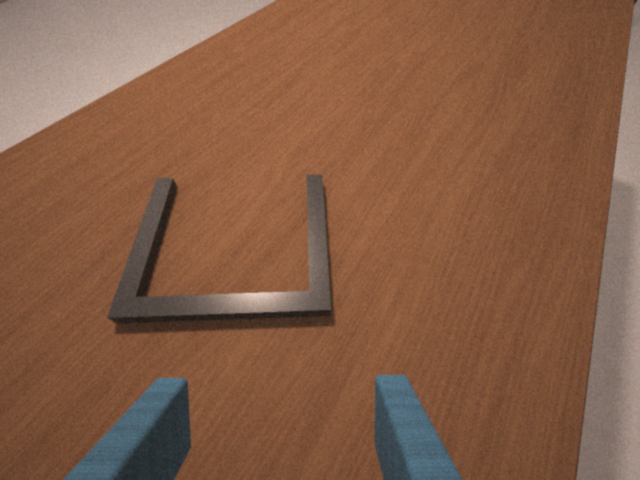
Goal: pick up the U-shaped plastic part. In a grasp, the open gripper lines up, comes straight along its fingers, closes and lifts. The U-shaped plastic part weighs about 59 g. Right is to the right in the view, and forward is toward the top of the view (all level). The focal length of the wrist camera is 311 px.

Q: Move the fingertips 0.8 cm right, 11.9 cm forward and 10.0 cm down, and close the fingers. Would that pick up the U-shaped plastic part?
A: Yes

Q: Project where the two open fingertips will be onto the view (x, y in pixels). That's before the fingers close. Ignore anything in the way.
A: (280, 251) and (350, 251)

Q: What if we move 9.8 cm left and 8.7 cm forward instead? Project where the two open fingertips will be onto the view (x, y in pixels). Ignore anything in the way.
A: (17, 192) and (138, 191)

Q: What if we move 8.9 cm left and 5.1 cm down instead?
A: (21, 425) and (148, 423)

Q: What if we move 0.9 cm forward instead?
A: (196, 381) and (371, 379)

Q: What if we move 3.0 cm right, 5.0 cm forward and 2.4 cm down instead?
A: (301, 292) and (421, 291)

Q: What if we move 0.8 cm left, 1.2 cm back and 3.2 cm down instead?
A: (189, 461) and (341, 459)

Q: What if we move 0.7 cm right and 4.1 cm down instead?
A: (241, 424) and (375, 422)

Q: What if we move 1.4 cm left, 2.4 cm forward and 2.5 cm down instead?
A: (189, 353) and (323, 351)
